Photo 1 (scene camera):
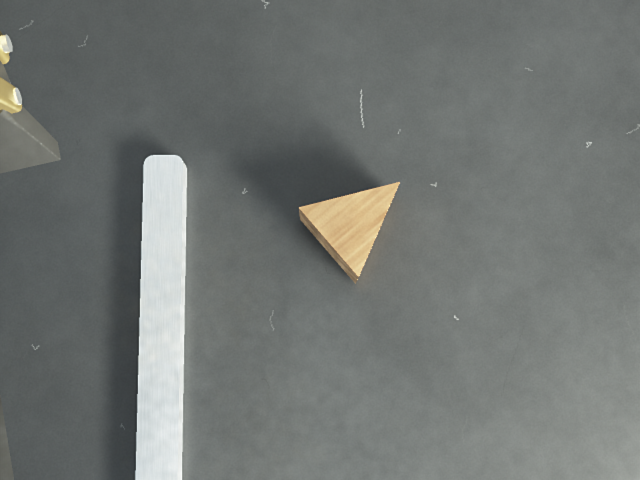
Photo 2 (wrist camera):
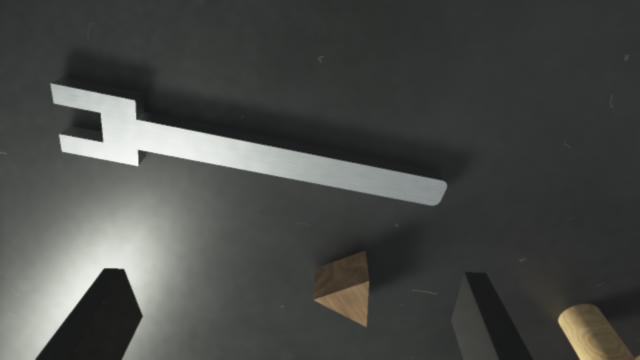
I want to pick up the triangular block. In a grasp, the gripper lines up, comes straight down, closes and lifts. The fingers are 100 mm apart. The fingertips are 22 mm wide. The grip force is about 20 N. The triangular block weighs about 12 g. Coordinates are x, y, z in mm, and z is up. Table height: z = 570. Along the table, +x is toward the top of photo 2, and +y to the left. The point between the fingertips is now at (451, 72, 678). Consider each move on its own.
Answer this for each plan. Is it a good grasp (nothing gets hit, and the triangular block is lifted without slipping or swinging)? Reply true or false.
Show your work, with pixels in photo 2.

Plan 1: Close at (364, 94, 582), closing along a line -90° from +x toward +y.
Open fingertips: (198, 267) and (353, 269)
Their height above the table: 12 mm
Way in: a finger hits the triangular block at (354, 298).
Answer: false

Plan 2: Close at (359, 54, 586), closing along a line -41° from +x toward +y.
Open fingertips: (289, 316) and (395, 234)
Their height above the table: 16 mm
Way in: clear.
The fingers overlap it by 11 mm from their tips.
Width at the pads: 34 mm
Once gripped, the pads press on it head-on.
Weight: about 12 g
Center of mass: (348, 287), 10 mm horizontally from the middle of where it's gripped
The pads can hold that.
Answer: true
